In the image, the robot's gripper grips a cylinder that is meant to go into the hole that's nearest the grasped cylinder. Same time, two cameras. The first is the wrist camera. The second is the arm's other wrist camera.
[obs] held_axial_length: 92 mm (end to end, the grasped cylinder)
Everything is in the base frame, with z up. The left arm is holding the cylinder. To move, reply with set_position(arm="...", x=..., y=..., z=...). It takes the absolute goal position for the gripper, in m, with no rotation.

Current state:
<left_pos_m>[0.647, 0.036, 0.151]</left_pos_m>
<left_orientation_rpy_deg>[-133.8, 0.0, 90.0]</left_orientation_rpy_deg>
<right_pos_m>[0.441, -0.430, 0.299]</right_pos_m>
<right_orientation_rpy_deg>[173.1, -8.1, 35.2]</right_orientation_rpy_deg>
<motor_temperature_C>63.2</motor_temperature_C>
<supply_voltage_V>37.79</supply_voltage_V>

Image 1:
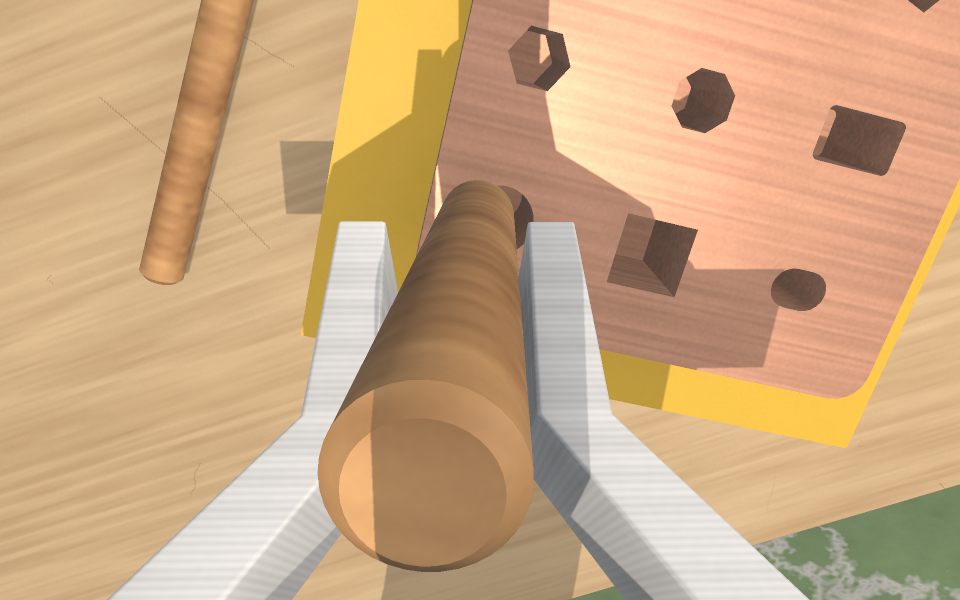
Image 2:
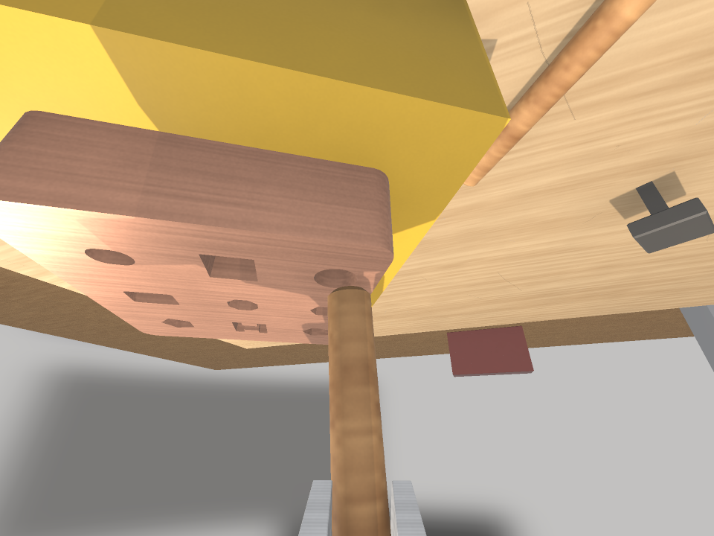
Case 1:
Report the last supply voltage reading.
37.79 V
